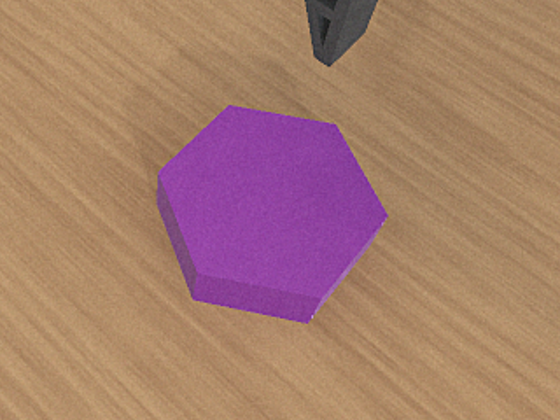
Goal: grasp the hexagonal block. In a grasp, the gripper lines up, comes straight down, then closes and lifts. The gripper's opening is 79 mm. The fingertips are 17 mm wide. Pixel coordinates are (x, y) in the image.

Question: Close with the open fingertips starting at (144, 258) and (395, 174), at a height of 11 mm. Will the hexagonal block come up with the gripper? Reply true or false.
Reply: true
